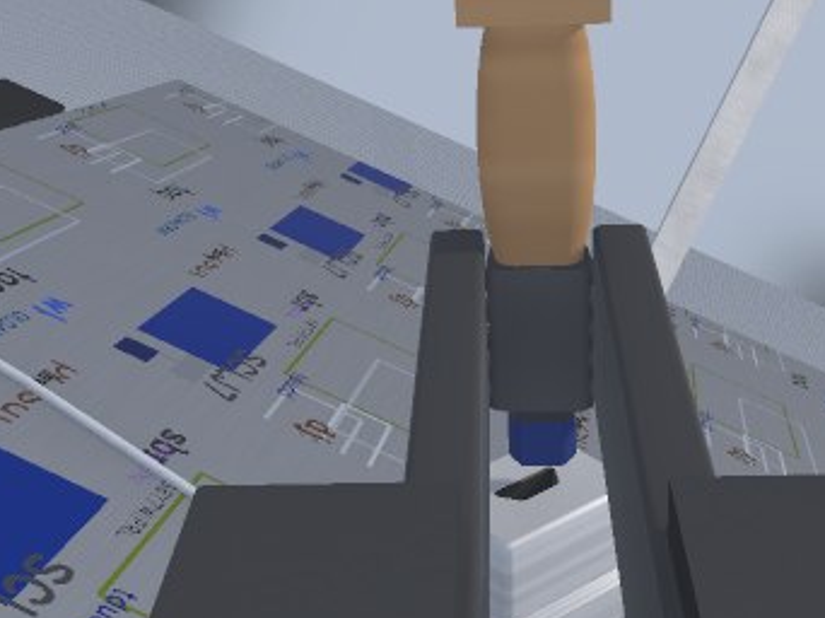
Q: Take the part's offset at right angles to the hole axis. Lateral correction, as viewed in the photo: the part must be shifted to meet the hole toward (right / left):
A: Left
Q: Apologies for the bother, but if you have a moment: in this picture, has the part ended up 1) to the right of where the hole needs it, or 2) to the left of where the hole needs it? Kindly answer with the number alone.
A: 1
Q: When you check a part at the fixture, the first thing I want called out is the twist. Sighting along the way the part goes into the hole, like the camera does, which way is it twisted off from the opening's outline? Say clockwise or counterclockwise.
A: clockwise
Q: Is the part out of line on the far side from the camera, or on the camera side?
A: On the far side from the camera, 0.7 mm.
